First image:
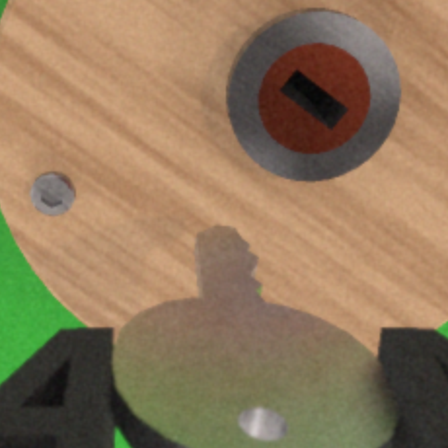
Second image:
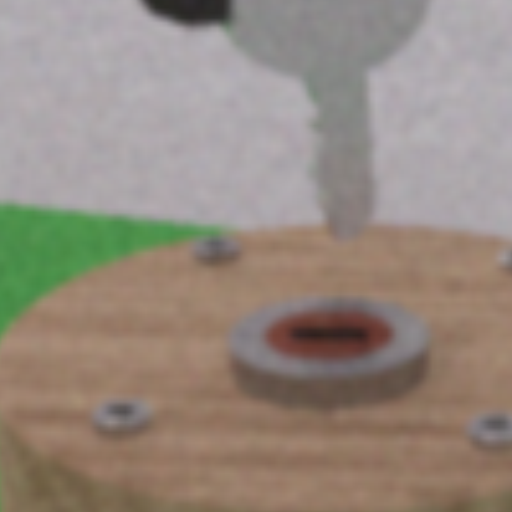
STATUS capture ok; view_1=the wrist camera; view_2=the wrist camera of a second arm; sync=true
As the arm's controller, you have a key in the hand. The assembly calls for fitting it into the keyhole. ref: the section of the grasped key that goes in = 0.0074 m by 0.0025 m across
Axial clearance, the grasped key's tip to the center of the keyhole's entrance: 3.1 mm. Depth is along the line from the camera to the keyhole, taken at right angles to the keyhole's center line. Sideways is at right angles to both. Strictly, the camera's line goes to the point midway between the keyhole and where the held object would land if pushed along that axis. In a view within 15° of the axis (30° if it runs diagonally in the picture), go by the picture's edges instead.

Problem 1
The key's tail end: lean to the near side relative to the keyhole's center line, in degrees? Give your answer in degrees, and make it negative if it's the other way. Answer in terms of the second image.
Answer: -3
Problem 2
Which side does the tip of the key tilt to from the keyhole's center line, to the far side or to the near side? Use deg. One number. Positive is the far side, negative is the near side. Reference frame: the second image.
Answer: -3
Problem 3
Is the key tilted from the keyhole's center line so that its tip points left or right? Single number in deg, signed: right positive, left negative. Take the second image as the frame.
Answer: 3
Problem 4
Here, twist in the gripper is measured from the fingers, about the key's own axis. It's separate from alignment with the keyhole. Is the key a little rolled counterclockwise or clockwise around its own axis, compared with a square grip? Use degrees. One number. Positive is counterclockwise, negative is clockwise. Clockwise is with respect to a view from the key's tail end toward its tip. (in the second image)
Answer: -7
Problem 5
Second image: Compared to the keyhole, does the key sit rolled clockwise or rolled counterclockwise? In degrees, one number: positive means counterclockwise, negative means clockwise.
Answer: 30
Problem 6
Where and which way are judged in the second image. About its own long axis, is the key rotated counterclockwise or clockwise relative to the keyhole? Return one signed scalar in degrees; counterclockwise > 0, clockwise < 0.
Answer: 30
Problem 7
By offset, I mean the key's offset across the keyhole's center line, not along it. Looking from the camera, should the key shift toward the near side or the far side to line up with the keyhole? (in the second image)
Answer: Near side
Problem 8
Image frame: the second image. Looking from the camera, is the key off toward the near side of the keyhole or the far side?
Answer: Far side
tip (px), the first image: (224, 235)
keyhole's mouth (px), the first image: (314, 99)
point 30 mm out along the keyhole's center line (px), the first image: (369, 173)
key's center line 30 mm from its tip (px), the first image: (249, 379)
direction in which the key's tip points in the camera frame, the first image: [0.00, -0.42, 0.91]
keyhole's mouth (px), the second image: (329, 334)
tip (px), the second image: (343, 238)
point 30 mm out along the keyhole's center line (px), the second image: (323, 50)
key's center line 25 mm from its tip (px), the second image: (327, 16)
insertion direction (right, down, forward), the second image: [-0.01, 0.94, 0.34]
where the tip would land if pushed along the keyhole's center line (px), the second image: (344, 265)
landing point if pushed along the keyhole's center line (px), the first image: (222, 226)
